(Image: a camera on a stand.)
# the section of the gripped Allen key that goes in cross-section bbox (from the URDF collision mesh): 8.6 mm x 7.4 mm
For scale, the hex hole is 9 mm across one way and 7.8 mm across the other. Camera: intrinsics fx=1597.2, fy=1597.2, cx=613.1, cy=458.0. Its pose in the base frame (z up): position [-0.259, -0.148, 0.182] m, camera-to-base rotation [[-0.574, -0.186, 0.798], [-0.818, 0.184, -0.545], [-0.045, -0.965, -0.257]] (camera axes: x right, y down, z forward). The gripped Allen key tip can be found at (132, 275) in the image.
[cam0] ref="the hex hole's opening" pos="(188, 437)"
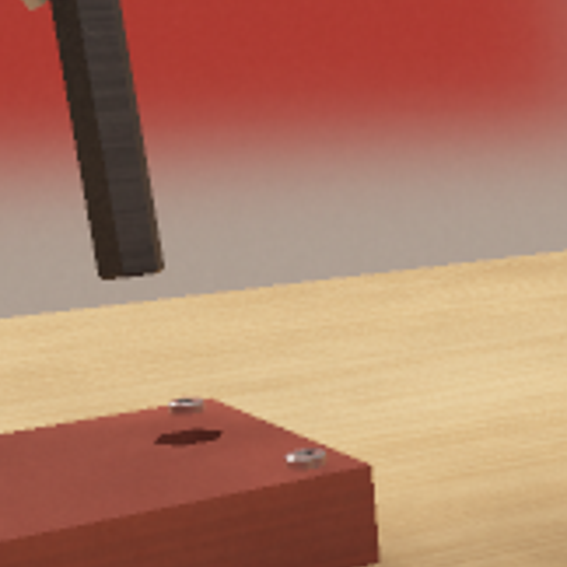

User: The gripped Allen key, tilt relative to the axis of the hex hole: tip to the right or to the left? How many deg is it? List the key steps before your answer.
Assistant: Tip at (132, 275)
30 mm back along its center line: (91, 33)
If it were straight, that would be at (102, 31)
The difference has a component of 11.9 px to the left
At about 8.49 px/mm, that's 11.9 / 8.49 = 1.4 mm
Its back end leans asin(1.4 / 30) = 3° that way, so its tip points to the right
=> 3 deg right

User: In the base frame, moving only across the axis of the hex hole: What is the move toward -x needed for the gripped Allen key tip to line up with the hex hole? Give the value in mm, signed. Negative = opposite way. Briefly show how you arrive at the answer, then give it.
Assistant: Move to the right ≈ 4.4 mm, along [-0.32, -0.95, 0.00]
Move further from the camera ≈ -12.3 mm, along [0.95, -0.32, 0.00]
x: 4.4 × -0.32 + -12.3 × 0.95 = -13.1 mm
=> 13.1

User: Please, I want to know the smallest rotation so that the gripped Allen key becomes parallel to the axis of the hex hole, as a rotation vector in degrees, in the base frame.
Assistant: [1, -5, 0]

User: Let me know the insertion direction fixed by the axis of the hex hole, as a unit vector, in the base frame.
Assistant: [0.00, 0.00, -1.00]

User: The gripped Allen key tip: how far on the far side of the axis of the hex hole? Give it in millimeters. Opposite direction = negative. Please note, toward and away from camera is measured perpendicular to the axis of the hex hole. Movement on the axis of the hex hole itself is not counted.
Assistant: 12.3

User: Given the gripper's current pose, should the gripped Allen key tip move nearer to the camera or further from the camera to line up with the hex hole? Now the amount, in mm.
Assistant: 12.3 mm nearer
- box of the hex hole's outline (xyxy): [154, 429, 222, 445]
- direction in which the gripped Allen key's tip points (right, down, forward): [0.11, 0.97, 0.20]
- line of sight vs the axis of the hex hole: 77 deg
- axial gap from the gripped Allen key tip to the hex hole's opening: 18.9 mm
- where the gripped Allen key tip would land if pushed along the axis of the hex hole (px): (150, 420)
